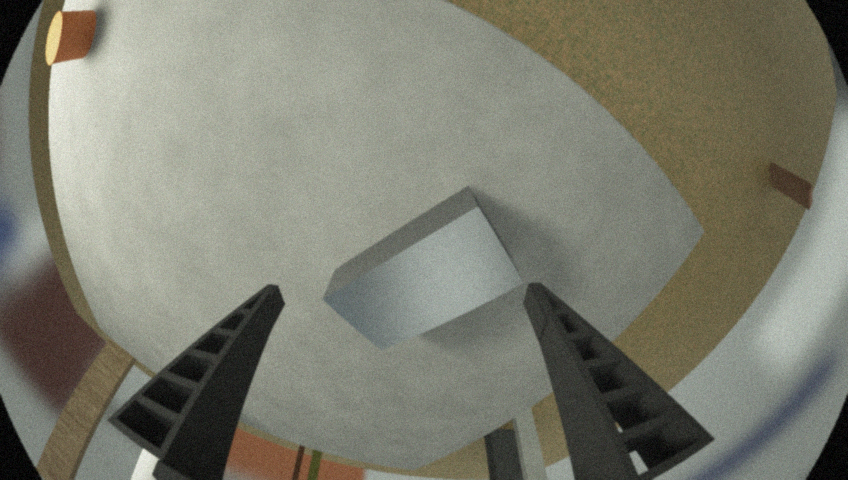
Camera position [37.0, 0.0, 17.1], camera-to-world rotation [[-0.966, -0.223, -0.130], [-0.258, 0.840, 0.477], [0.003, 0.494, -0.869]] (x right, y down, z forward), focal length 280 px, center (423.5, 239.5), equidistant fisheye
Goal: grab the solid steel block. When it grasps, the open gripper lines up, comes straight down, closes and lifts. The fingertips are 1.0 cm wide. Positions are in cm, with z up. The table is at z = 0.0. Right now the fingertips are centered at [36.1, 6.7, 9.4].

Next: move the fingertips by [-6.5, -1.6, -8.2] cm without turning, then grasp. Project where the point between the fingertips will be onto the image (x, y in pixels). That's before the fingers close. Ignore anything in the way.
[513, 211]

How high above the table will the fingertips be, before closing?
1.2 cm

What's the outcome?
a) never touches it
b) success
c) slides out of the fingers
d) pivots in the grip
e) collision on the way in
e

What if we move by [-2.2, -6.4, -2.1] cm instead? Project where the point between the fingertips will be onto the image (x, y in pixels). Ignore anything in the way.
[503, 132]

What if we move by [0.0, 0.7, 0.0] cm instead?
[395, 311]
